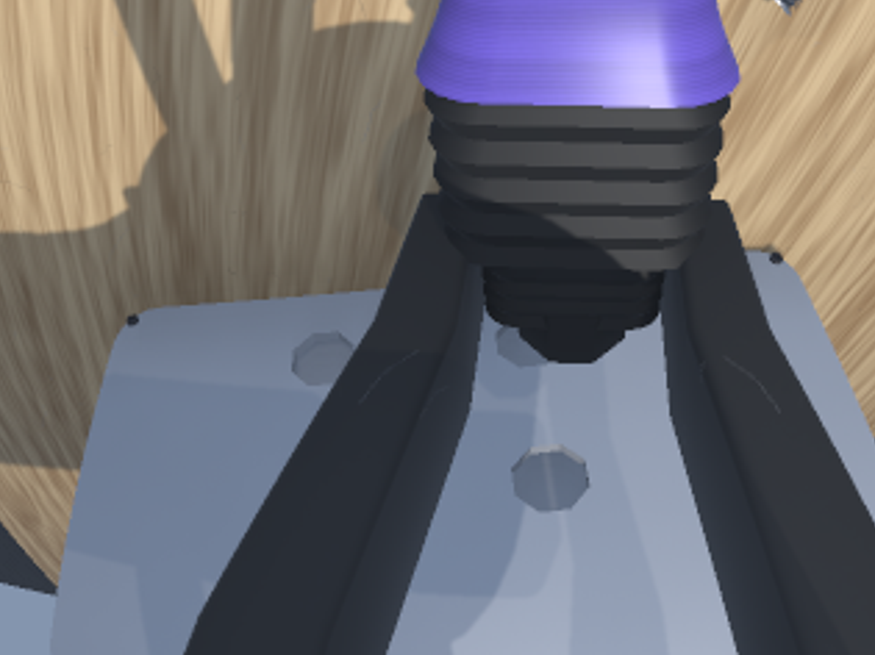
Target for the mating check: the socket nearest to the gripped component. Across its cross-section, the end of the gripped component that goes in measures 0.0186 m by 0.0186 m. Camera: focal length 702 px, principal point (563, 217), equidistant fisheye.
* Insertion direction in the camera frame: [-0.01, 0.73, 0.69]
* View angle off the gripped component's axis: 41°
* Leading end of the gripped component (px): (572, 324)
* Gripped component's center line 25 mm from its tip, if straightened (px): (575, 224)
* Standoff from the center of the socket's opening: 69.7 mm
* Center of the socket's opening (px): (550, 477)
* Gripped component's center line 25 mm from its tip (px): (574, 219)
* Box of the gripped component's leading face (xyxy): [522, 288, 621, 363]
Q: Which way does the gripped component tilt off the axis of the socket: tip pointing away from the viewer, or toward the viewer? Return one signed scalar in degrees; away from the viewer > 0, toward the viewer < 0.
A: -3
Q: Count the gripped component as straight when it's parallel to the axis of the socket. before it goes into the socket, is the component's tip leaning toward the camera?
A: yes
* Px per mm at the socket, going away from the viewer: 3.4
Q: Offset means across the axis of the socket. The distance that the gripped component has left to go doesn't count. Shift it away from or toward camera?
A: Away
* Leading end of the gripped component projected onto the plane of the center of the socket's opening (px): (566, 486)
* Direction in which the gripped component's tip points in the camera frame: [-0.01, 0.76, 0.65]
